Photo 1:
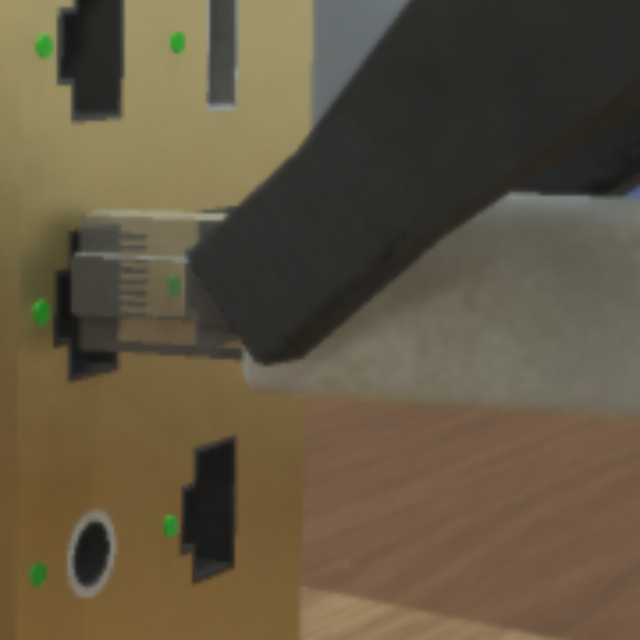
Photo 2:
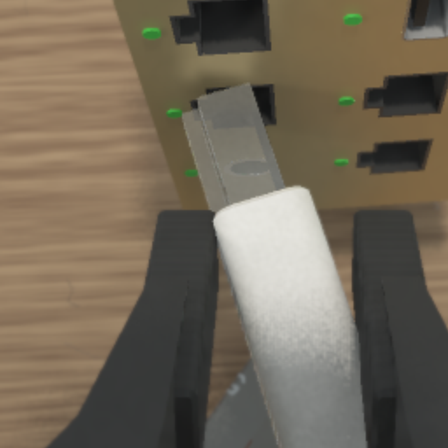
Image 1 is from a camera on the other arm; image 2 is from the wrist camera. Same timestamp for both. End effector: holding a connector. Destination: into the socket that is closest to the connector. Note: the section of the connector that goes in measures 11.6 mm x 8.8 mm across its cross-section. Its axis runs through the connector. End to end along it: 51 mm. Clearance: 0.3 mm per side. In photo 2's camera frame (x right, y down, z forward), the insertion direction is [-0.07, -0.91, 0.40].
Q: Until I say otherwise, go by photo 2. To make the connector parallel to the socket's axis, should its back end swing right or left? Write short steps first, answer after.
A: Tip at [225, 108]
30 mm back along its center line: [300, 337]
If it were straight, that would be at [237, 350]
The difference has a component of 63.0 px right
At about 8.77 px/mm, that's 63.0 / 8.77 = 7.2 mm
Its back end leans asin(7.2 / 30) = 14° that way, so its tip points left
=> Left

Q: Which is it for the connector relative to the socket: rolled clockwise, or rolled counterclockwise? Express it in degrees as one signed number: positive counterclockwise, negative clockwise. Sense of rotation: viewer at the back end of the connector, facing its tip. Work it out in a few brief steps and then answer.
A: Across its tip, its midline runs from [191, 118] to [259, 98]
Matched to the socket, that would run from [191, 118] to [259, 97]
So it's rolled about 1° clockwise
=> -1

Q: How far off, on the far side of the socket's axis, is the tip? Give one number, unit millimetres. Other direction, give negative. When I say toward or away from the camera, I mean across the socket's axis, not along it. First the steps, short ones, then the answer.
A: Photo 2: tip at [225, 108], socket at [242, 107]
Photo 1: tip at [91, 278], socket at [94, 301]
Let g be the gap along the axis, d the offset away from photo 2's camera, and s the offset to the right in photo 2
s ≈ -2.1 mm
In photo 2 it looks 0.0 mm out along the axis: 0.92 g + 0.39 d = 0.0
In photo 1 it looks -2.0 mm across the axis (down is positive): 0.99 d - 0.13 s = -2.0
Solving: g = 1.0 mm, d = -2.3 mm
=> -2.3

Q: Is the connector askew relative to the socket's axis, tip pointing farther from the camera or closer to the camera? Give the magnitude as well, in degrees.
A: Farther, 1°

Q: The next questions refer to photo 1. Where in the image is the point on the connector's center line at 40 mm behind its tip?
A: [570, 304]

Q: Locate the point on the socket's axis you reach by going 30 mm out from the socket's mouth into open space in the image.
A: [412, 337]

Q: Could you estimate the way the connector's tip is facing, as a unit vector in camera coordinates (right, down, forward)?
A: [-0.90, -0.03, 0.43]

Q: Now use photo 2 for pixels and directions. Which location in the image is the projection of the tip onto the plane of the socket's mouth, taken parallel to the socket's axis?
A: [225, 101]

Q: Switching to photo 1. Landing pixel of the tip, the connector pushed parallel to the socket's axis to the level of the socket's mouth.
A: [82, 277]

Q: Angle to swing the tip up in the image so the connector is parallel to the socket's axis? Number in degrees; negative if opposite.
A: 3

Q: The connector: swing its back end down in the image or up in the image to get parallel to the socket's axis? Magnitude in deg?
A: Down, 3°
